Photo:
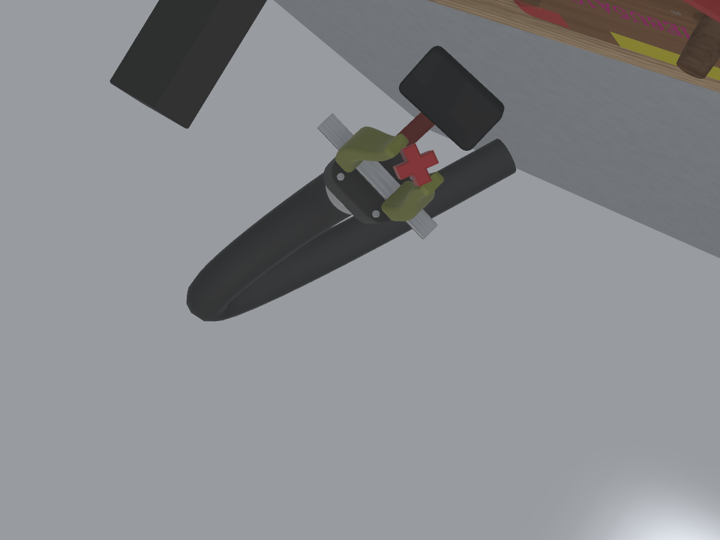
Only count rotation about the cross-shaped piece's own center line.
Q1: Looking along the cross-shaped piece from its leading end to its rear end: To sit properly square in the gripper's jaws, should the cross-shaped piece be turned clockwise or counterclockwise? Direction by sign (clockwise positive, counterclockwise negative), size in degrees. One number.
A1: -19
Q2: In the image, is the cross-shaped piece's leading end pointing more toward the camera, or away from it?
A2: toward
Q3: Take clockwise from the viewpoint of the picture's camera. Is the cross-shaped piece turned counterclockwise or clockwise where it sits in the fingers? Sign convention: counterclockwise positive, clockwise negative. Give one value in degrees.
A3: -19
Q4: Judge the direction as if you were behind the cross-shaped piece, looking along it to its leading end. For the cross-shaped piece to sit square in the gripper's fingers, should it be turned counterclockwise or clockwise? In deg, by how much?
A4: 19 degrees clockwise
